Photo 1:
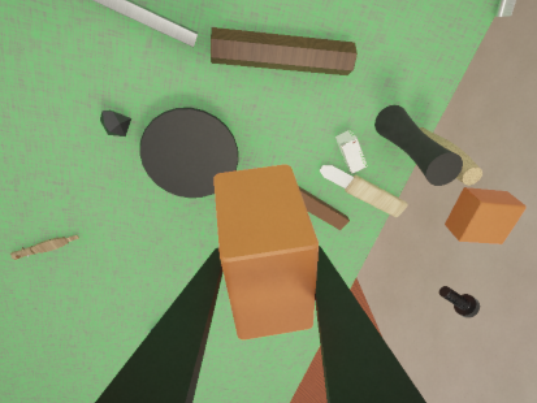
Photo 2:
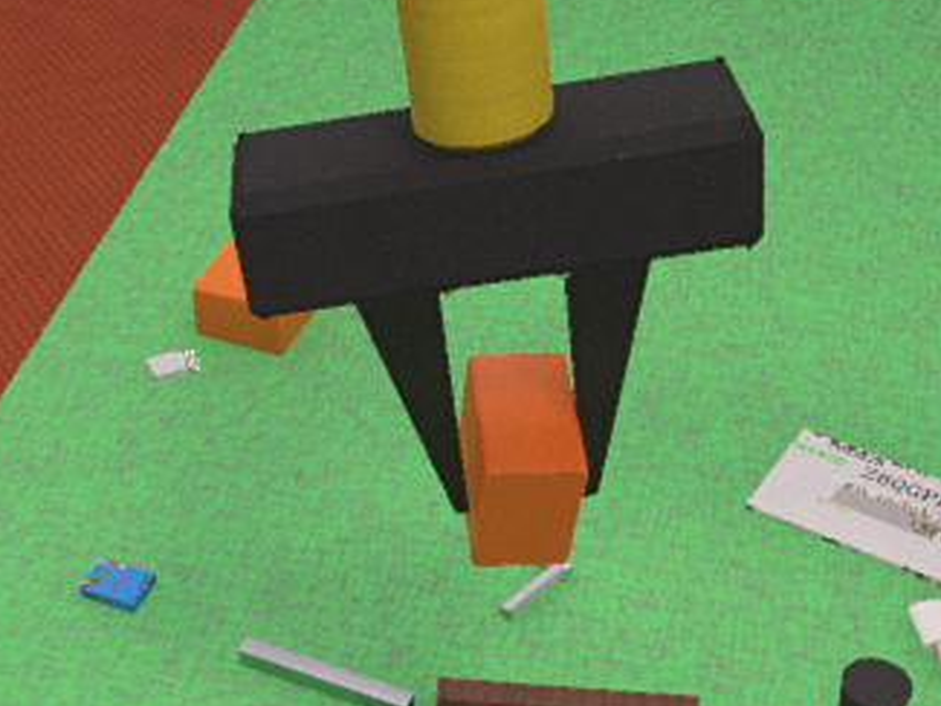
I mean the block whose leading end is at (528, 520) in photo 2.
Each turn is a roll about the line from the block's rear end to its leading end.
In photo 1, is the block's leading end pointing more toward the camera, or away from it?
Away
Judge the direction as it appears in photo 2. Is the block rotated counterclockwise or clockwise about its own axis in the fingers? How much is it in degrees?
10° clockwise
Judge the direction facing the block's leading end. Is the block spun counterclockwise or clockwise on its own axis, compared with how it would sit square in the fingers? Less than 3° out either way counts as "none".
Clockwise
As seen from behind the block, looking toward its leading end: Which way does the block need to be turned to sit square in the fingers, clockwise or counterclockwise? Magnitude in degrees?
10° clockwise
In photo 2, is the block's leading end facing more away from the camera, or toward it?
Toward
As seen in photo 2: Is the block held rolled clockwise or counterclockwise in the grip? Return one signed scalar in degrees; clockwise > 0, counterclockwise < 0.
10
